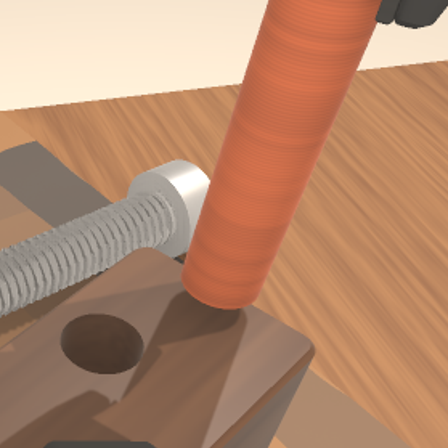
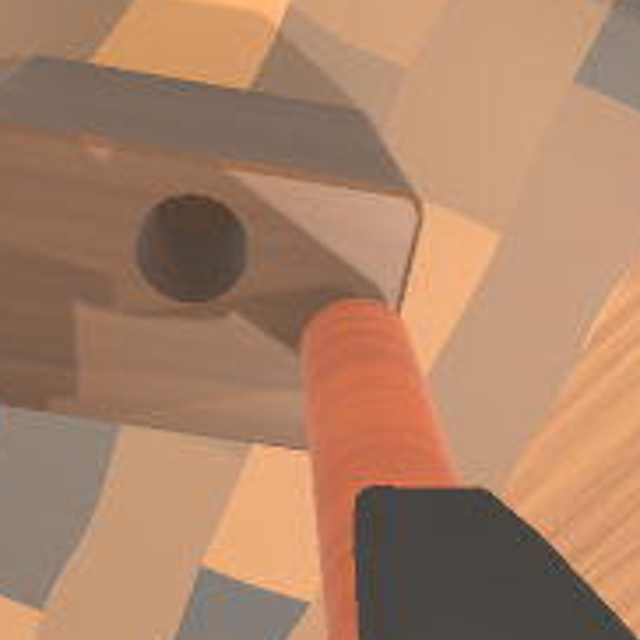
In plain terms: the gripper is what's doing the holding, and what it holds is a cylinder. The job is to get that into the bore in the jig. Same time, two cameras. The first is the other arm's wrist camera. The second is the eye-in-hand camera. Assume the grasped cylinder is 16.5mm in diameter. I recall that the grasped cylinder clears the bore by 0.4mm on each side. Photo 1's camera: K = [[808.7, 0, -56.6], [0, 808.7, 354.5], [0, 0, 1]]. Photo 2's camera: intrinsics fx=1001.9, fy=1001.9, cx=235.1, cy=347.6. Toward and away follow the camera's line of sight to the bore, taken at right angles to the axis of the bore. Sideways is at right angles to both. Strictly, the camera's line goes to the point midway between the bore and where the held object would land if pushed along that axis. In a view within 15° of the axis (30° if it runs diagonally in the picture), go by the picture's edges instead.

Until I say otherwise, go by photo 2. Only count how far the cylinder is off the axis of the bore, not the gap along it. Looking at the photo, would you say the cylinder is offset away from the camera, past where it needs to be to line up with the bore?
Yes
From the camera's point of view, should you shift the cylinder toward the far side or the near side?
The near side
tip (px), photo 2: (355, 348)
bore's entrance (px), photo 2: (191, 249)
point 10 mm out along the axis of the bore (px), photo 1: (109, 308)
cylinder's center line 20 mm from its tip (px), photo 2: (368, 412)
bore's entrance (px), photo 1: (101, 343)
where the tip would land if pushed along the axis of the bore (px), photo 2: (351, 332)
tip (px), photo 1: (220, 281)
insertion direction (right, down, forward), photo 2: [0.01, -0.40, 0.92]
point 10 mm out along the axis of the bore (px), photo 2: (188, 271)
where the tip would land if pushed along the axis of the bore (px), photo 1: (212, 303)
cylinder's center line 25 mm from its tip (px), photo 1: (256, 184)
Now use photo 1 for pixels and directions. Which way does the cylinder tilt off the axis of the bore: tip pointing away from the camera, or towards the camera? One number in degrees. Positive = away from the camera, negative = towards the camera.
1
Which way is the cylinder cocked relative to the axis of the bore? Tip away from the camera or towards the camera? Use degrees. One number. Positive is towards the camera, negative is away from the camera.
-1
